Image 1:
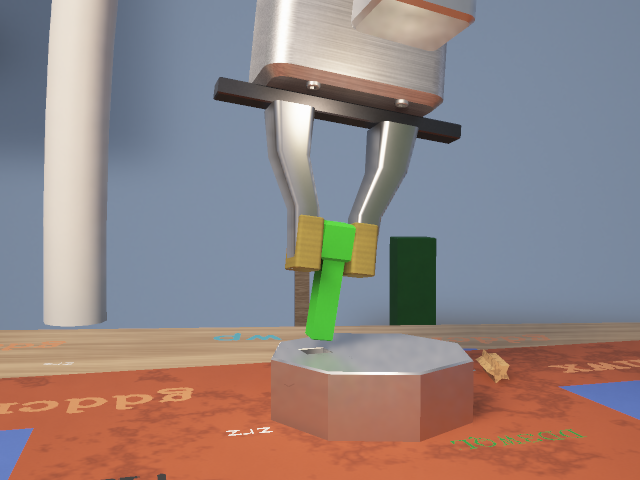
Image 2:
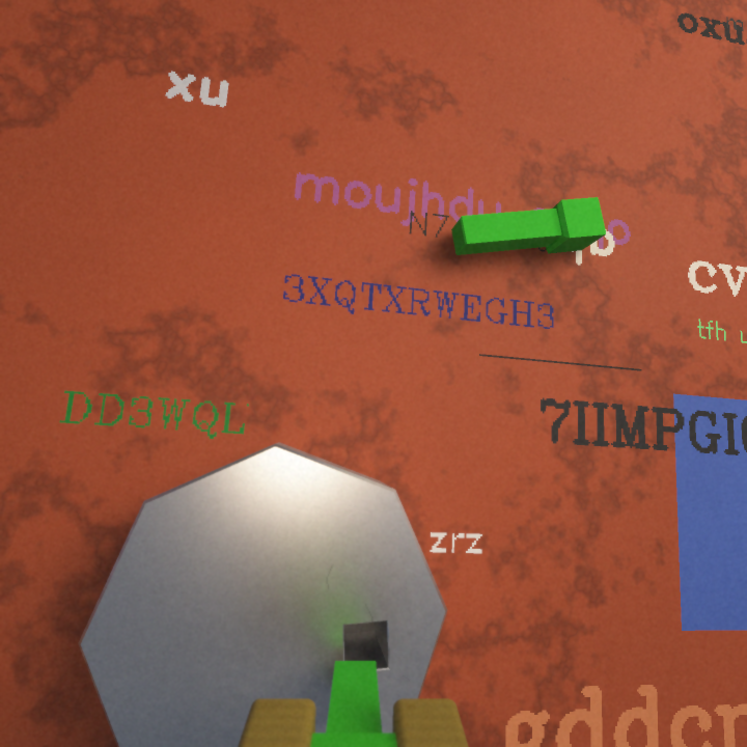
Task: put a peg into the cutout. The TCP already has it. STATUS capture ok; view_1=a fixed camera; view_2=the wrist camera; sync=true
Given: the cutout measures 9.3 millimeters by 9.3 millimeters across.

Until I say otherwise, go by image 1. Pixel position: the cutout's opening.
(315, 350)
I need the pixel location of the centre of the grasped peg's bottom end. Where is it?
(318, 337)
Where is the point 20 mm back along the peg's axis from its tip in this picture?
(326, 284)
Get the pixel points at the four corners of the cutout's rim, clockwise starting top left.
(299, 349), (323, 347), (332, 352), (307, 354)
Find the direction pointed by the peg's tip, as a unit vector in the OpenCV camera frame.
[-0.15, 0.99, 0.07]
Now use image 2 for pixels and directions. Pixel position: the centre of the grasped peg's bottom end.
(355, 682)
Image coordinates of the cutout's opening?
(366, 646)
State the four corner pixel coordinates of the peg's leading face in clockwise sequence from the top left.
(337, 662), (373, 662), (373, 703), (336, 703)
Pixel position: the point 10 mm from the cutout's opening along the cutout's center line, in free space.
(374, 670)
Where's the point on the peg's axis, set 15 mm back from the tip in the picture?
(354, 721)
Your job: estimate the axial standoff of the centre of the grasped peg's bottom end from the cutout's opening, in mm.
3.7
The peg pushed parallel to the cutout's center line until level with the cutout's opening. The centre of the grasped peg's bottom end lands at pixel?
(352, 673)
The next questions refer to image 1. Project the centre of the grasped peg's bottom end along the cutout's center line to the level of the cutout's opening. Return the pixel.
(318, 347)
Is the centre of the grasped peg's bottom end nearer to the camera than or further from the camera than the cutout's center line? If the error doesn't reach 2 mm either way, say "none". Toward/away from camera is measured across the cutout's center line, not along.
Further
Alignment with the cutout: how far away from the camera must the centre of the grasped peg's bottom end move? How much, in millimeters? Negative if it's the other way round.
-5.6
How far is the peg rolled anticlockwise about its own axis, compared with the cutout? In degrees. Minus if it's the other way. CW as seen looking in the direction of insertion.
-3
